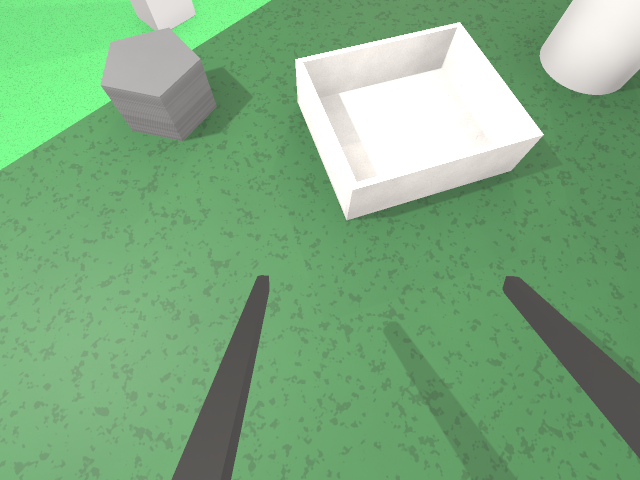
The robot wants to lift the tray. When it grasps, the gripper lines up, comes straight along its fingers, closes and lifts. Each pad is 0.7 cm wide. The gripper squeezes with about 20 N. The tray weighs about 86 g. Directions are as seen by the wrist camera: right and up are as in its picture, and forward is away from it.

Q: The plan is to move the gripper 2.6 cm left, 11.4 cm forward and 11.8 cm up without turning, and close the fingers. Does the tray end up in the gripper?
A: Yes

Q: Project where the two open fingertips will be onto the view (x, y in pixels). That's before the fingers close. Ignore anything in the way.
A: (255, 91) and (379, 93)

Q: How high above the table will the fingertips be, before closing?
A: 1.6 cm

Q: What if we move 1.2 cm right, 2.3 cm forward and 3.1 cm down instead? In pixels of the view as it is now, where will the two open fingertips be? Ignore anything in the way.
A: (305, 346) and (504, 346)

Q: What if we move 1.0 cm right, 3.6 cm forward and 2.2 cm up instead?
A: (302, 225) and (484, 226)

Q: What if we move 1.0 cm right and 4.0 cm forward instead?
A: (303, 271) and (480, 272)

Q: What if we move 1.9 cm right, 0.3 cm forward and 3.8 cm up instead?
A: (320, 178) and (549, 180)

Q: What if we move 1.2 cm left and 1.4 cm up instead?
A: (236, 241) and (472, 243)

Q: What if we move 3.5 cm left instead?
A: (173, 281) and (409, 282)

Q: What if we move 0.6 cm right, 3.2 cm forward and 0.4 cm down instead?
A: (291, 281) and (479, 282)
